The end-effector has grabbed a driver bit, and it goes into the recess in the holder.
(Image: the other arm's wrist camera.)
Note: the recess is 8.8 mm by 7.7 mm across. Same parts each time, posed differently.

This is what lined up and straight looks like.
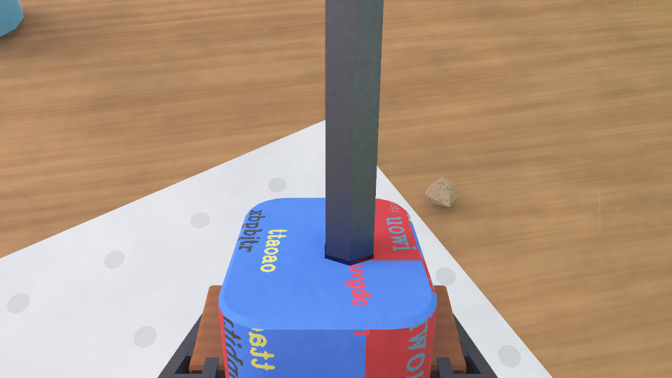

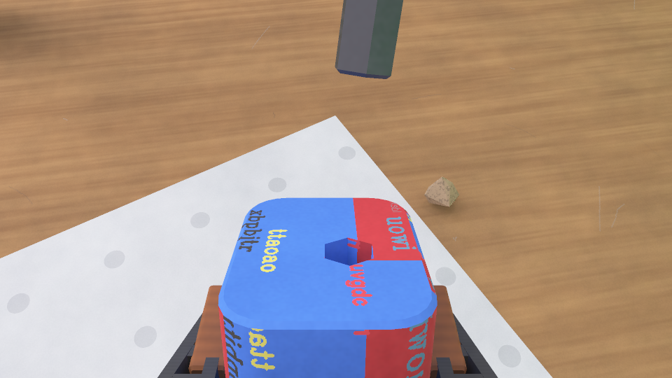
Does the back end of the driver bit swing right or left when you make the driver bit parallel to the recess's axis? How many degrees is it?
7° left
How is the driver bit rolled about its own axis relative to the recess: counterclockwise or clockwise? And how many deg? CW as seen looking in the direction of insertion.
3° counterclockwise
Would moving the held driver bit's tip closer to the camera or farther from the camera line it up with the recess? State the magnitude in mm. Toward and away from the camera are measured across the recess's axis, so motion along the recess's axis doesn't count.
1.0 mm closer
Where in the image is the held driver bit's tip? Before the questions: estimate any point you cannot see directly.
(361, 75)
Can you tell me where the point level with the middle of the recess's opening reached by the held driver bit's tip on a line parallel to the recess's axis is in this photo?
(357, 248)

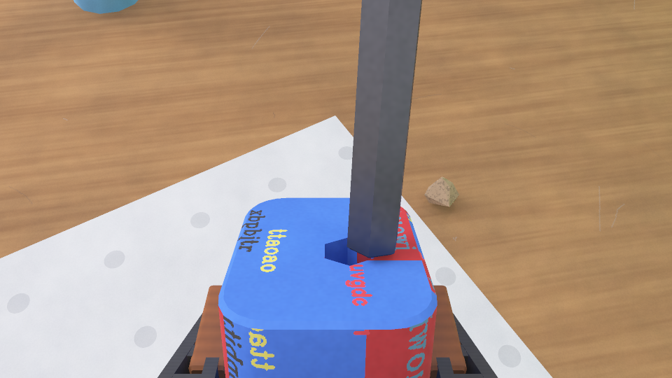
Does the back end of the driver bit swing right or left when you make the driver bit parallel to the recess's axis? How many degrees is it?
2° left
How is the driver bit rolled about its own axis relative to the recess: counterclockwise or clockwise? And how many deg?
12° clockwise
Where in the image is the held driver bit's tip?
(372, 246)
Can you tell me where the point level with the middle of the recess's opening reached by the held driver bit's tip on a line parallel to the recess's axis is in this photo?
(371, 251)
